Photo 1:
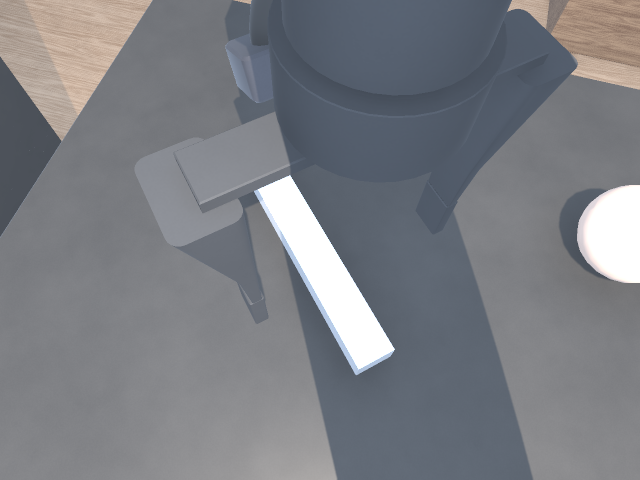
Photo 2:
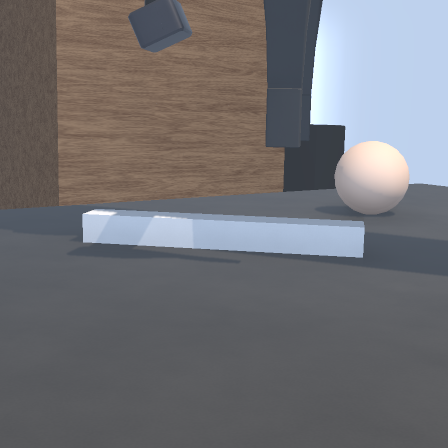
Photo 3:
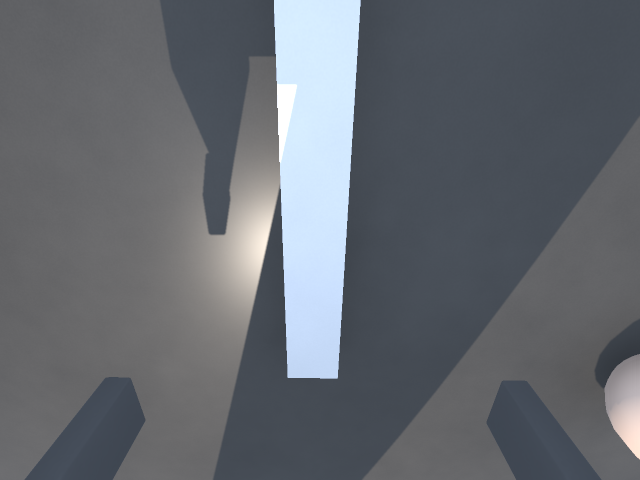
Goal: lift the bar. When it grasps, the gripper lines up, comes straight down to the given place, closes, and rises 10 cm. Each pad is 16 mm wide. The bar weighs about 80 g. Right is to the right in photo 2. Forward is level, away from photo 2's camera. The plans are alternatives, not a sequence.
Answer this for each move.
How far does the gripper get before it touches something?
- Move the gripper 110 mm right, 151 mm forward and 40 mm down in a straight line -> About 113 mm
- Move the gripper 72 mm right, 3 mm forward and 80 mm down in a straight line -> About 93 mm
